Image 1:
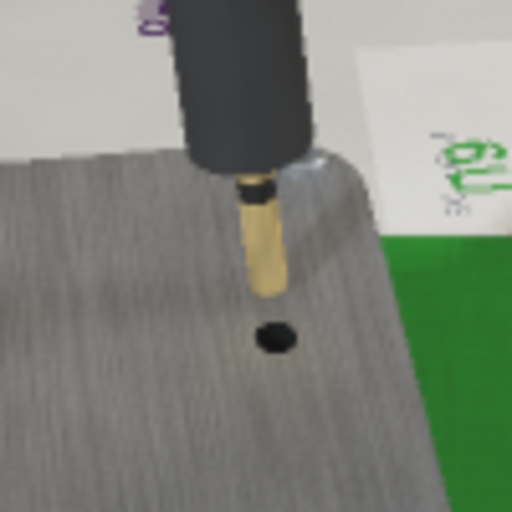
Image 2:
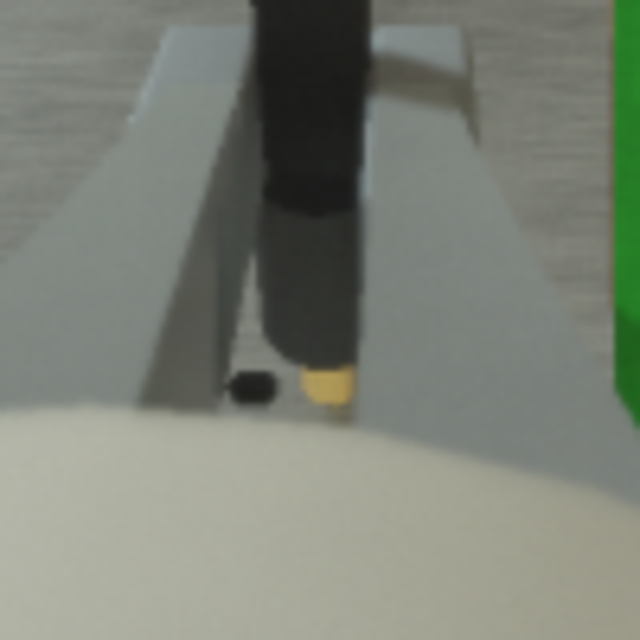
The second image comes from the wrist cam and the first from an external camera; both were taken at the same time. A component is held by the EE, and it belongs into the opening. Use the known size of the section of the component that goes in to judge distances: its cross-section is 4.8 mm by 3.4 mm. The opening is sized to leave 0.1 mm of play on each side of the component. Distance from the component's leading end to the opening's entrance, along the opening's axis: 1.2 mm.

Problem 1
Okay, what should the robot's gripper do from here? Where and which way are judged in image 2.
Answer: Tilt the component's back end 4.9° toward the viewer, pivoting on its bottom. Shift the component 7.3 mm to the left and 1.6 mm away from the viewer. Then push it straight in.
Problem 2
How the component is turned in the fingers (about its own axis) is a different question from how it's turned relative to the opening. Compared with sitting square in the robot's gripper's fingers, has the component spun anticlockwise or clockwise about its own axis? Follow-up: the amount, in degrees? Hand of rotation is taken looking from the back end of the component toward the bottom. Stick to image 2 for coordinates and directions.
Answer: Unclear from this view: somewhere between 22.0° clockwise and 8.0° anticlockwise. I'd look again from closer, or from another side.
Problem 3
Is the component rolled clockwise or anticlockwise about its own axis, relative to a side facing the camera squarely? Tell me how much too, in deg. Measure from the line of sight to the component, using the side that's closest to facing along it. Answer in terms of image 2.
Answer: Unclear from this view: somewhere between 24.0° clockwise and 8.0° anticlockwise. A closer look or another angle would help.
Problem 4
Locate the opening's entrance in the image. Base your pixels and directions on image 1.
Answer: (276, 337)
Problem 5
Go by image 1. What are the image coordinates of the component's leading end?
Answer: (268, 282)
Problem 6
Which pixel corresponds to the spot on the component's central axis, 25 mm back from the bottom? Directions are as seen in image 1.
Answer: (236, 36)
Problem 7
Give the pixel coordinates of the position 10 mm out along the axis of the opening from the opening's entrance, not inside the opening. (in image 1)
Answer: (273, 241)
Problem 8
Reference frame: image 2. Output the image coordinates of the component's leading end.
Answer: (329, 388)
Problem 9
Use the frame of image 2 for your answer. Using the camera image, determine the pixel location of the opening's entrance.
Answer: (253, 388)
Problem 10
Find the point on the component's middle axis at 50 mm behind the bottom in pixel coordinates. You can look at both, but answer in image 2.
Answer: (315, 98)
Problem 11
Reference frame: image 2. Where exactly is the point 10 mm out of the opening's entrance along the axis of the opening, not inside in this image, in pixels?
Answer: (247, 347)
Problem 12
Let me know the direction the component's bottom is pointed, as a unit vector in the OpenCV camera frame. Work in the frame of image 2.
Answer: [-0.02, 0.67, 0.74]
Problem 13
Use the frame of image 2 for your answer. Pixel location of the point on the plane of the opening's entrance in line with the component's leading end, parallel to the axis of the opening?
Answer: (330, 393)
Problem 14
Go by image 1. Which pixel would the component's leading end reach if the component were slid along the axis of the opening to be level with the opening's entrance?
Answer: (268, 293)
